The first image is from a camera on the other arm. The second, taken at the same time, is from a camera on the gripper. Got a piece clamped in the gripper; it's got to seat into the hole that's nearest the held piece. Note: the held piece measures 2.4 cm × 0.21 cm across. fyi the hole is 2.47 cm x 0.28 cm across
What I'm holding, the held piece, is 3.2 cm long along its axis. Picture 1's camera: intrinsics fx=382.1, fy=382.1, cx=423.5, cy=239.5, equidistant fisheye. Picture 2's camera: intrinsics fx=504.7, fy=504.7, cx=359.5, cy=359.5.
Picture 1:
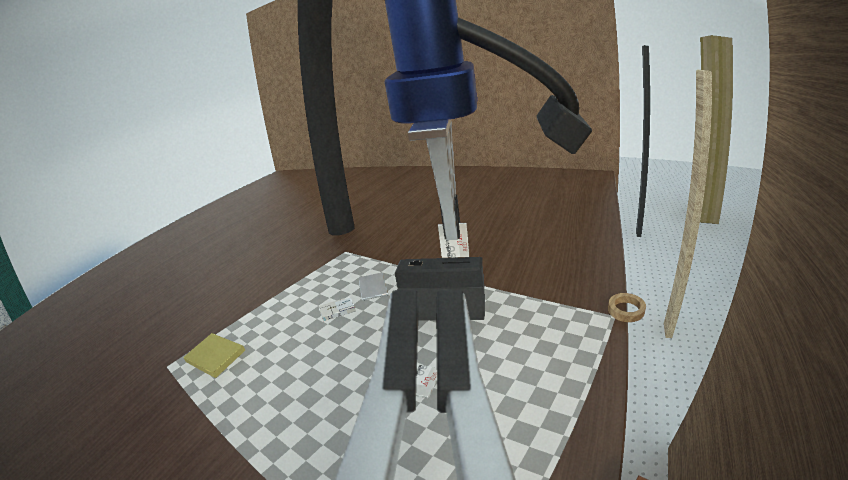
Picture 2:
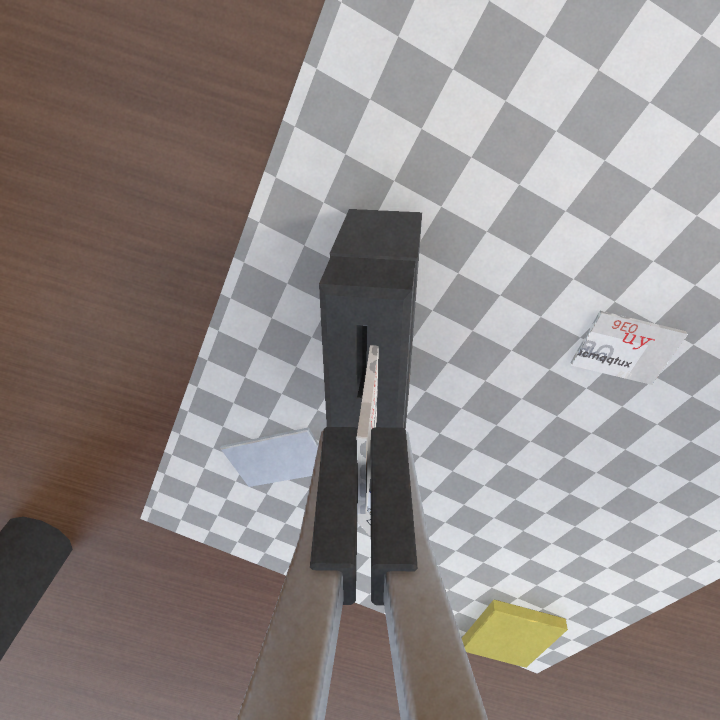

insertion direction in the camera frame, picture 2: [0.14, -0.59, 0.80]
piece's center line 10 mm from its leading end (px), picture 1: (454, 246)
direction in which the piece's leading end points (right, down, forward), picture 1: [0.13, 0.88, 0.46]
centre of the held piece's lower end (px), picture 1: (455, 256)
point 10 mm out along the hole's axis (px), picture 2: (356, 387)
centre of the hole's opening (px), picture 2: (361, 364)
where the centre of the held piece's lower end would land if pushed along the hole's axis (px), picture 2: (376, 364)
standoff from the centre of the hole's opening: 8.1 mm
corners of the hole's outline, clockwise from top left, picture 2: (356, 325), (366, 326), (366, 398), (356, 398)
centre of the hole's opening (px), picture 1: (456, 262)
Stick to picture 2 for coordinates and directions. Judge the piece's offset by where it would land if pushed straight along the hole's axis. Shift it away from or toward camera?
Away
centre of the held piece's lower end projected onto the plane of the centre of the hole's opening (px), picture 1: (456, 264)
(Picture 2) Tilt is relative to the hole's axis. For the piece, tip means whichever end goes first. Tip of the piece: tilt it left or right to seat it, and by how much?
Right by 2.1°
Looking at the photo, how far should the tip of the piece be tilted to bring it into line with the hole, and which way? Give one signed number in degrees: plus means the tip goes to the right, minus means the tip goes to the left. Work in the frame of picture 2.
2.1°
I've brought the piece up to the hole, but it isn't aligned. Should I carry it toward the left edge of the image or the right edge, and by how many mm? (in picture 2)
The left edge, 4.2 mm
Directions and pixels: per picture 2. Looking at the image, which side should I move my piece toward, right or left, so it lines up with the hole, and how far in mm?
Left, 4.2 mm
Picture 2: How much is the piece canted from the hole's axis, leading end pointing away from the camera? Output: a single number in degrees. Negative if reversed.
0.3
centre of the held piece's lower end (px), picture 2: (373, 383)
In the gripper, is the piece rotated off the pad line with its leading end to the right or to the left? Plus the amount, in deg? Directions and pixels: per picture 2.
5.0° right
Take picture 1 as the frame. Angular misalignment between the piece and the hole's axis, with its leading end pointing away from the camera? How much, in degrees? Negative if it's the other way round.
2.1
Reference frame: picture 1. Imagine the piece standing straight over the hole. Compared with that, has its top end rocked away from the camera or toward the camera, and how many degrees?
Toward the camera, 2.1 degrees.
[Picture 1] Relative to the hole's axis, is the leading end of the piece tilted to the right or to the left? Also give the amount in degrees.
0.3° right
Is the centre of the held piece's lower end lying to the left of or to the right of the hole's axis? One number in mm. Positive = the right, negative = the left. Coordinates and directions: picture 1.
-0.3
